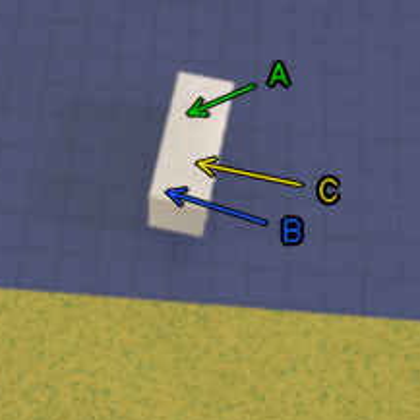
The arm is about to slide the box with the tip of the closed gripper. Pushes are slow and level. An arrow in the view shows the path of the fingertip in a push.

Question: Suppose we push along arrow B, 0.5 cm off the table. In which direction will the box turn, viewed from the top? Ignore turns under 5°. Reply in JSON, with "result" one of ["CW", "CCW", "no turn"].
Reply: {"result": "CW"}
